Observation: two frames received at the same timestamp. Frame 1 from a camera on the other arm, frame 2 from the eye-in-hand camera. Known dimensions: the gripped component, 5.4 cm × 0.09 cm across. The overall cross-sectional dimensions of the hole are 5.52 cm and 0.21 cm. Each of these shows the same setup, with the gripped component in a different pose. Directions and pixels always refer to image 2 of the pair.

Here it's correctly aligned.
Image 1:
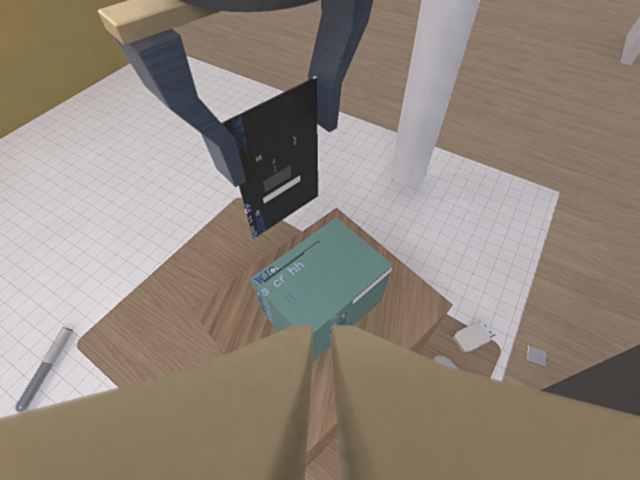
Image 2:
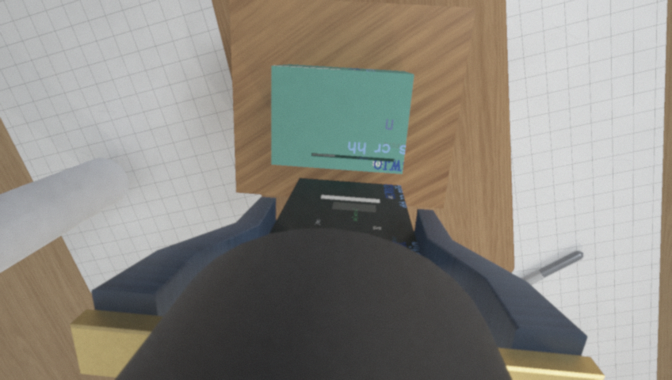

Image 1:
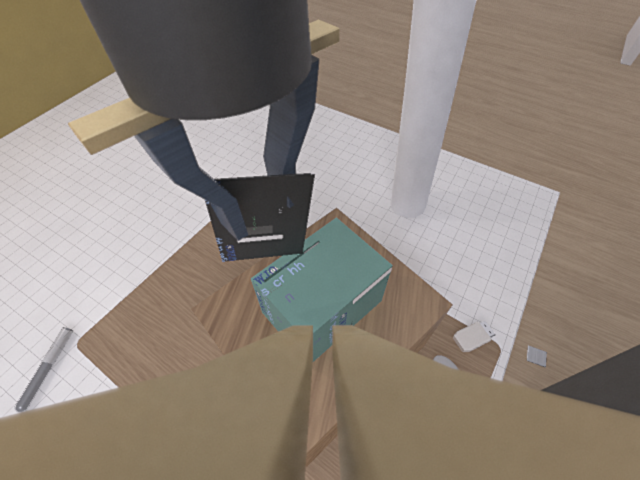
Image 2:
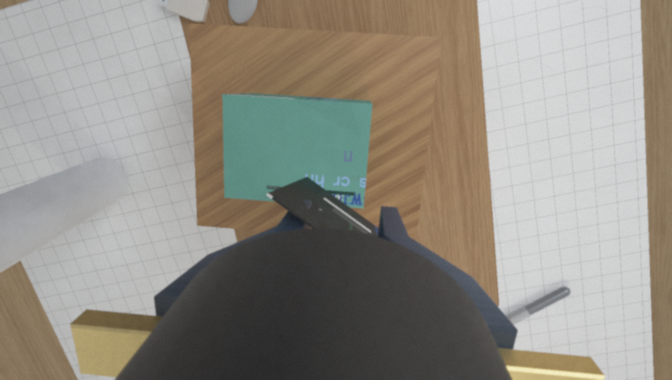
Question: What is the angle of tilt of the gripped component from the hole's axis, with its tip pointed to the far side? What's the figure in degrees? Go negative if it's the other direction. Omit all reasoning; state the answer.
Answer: 8.5
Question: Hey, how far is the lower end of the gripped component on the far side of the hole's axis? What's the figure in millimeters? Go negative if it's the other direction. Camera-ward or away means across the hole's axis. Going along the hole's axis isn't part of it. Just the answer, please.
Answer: -7.1
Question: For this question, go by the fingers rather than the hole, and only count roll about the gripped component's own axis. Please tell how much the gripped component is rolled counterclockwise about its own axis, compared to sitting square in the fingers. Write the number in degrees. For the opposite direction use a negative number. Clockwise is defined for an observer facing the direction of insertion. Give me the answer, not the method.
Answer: -31.5
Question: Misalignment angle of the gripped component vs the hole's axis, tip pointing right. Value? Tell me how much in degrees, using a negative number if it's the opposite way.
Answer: 3.2
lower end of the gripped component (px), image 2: (347, 206)
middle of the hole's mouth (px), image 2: (310, 190)
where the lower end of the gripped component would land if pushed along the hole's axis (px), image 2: (349, 191)

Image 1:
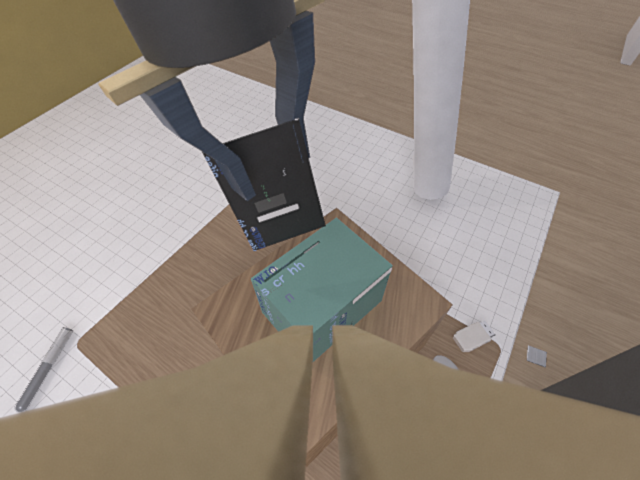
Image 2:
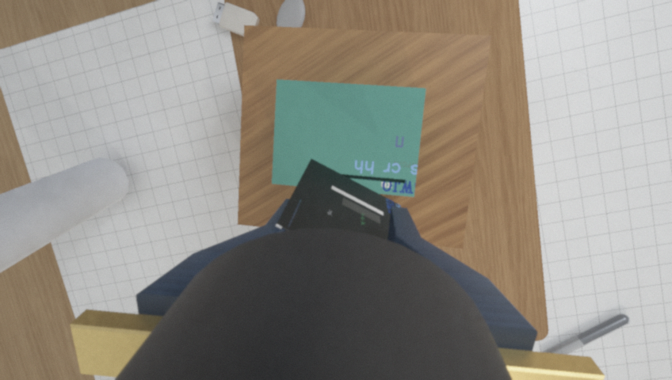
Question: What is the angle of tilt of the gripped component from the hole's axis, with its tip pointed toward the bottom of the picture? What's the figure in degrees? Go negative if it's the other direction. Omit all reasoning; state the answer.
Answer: -10.7
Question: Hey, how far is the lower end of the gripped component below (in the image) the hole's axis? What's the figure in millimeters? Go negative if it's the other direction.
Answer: -0.5
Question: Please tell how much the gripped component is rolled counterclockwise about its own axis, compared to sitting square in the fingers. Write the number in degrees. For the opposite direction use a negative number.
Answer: -24.4
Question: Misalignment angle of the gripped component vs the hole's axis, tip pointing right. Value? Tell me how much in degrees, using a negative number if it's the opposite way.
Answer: -3.4
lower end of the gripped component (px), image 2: (356, 182)
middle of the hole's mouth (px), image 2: (359, 177)
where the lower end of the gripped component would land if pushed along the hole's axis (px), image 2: (360, 176)

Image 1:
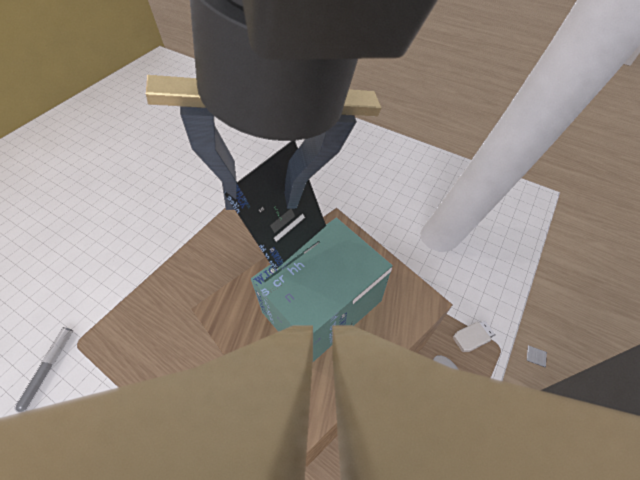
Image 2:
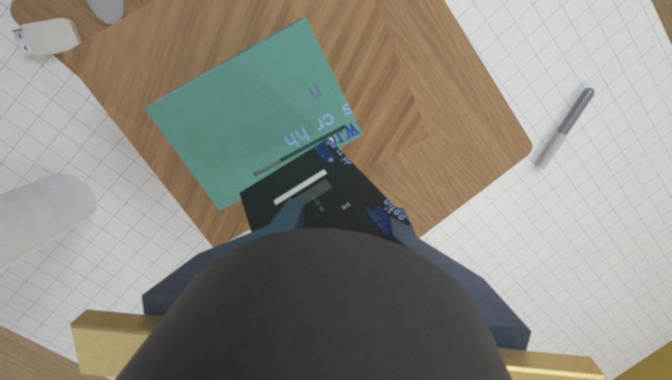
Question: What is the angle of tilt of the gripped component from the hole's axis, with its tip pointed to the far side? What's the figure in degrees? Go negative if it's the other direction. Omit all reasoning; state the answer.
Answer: -5.6
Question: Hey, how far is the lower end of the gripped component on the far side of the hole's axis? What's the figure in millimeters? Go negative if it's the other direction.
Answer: 5.0
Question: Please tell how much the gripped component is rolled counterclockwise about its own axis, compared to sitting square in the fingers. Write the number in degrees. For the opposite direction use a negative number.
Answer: 28.4
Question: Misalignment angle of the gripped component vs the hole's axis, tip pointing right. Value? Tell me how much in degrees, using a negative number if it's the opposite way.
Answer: -12.3
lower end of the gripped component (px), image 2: (284, 165)
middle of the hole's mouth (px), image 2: (299, 150)
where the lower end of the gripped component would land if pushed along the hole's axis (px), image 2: (284, 161)

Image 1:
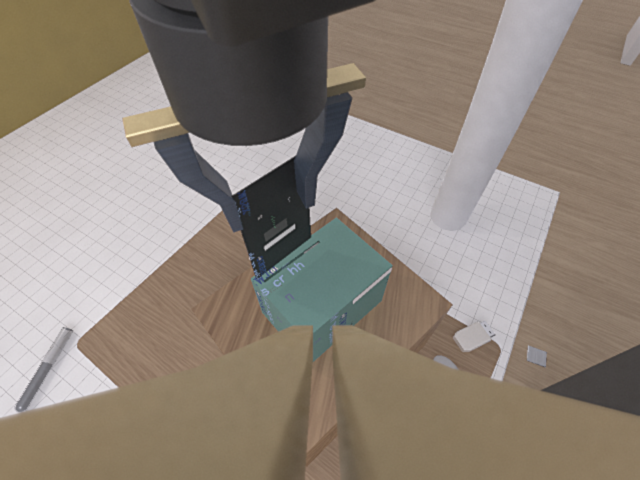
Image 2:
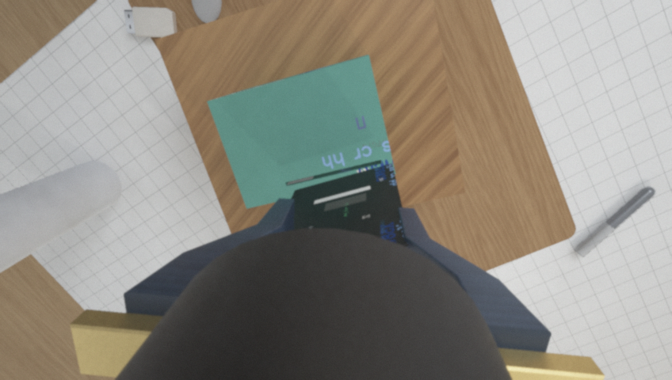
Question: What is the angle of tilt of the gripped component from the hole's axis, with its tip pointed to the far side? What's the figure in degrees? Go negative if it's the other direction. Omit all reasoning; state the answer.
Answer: -1.4
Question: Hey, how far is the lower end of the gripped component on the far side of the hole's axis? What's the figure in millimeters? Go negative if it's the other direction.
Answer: -2.1
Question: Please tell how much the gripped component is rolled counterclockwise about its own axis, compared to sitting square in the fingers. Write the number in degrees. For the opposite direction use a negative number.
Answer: 20.6
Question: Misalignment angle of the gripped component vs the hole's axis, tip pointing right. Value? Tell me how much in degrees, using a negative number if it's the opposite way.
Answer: -0.4
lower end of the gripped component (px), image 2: (342, 177)
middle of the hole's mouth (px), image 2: (332, 173)
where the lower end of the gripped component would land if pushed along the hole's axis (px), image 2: (343, 172)
